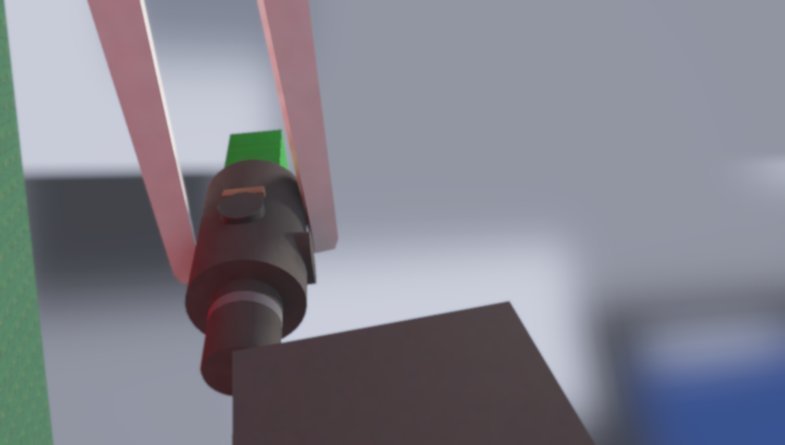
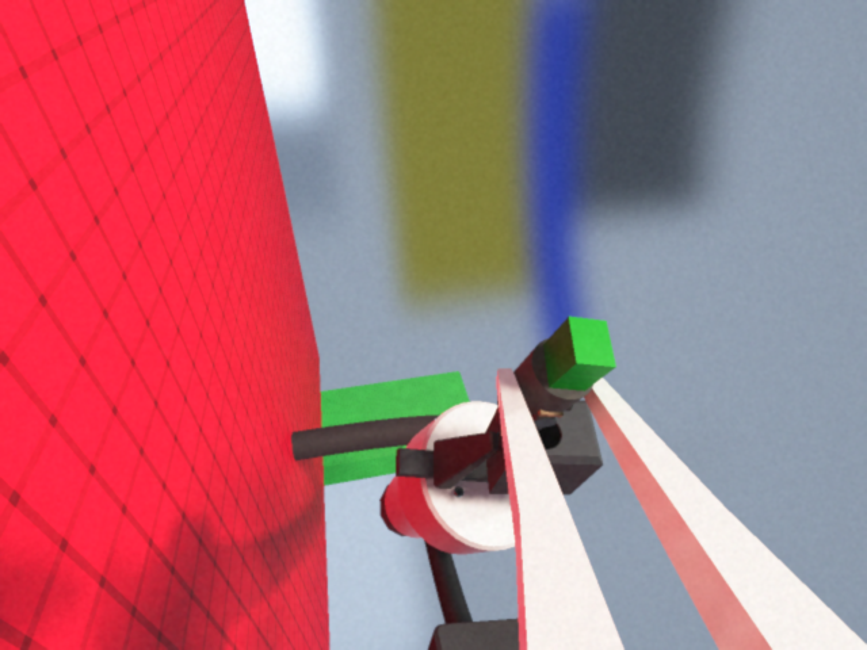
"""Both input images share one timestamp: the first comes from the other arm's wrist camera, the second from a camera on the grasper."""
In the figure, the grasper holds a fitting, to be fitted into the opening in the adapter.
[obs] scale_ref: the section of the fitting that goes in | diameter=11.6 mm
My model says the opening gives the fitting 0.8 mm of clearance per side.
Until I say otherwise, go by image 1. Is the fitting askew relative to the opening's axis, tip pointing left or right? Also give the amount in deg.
5.4° left
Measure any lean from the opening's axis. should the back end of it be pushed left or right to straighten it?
left
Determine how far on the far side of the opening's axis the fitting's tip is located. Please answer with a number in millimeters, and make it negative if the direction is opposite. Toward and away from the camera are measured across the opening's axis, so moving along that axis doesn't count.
2.4
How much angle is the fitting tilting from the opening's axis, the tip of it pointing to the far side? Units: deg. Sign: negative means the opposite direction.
6.8
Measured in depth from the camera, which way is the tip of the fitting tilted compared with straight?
Away from the camera
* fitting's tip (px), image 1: [240, 372]
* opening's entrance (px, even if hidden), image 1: [350, 384]
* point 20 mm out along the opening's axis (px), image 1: [332, 299]
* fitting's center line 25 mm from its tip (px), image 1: [251, 262]
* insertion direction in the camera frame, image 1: [0.20, 0.49, -0.85]
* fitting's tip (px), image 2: [509, 417]
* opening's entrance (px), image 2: [544, 431]
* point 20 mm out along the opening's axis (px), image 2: [561, 407]
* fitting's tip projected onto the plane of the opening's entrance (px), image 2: [504, 426]
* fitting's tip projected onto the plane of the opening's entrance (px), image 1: [240, 414]
